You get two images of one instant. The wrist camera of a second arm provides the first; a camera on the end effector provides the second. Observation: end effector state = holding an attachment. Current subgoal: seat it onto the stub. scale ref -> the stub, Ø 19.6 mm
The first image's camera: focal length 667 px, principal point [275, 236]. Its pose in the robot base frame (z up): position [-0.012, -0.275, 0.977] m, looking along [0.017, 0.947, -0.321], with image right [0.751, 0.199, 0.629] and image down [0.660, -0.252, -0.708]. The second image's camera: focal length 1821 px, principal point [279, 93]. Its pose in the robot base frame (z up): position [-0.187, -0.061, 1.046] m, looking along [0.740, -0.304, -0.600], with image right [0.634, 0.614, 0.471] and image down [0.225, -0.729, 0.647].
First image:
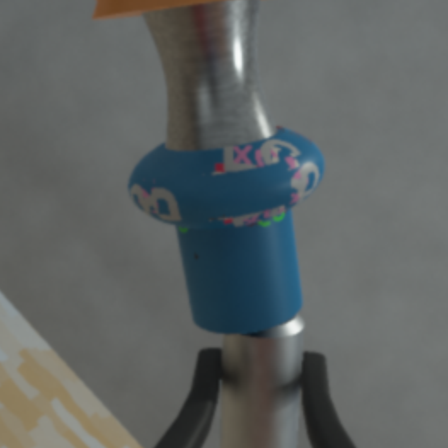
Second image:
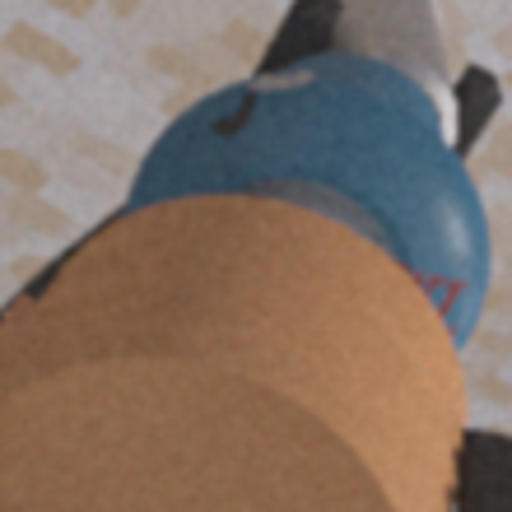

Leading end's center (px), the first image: [247, 309]
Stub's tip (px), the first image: [263, 313]
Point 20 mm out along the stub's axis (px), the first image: [267, 233]
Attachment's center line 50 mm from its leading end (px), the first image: [214, 93]
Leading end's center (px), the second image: [346, 145]
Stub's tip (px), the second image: [384, 128]
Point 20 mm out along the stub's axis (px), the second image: [391, 192]
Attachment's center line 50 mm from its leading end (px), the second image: [276, 319]
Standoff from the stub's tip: 2.4 mm
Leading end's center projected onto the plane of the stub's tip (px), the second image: [346, 138]
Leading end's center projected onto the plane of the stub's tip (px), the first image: [247, 318]
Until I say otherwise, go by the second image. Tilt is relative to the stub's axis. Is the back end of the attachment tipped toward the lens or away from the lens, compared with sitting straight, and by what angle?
Toward the lens, 3°
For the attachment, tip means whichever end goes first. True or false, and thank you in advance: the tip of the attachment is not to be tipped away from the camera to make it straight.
True
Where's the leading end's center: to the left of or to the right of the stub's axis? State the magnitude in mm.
Left, 5.1 mm
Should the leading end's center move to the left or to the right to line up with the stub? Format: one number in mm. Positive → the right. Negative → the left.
+5.1
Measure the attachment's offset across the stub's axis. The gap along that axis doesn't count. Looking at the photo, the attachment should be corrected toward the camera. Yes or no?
Yes
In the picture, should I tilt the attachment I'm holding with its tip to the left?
Yes
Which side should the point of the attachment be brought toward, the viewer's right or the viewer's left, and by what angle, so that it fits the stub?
The viewer's left, 10°
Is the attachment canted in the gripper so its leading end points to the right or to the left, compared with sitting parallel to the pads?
Right
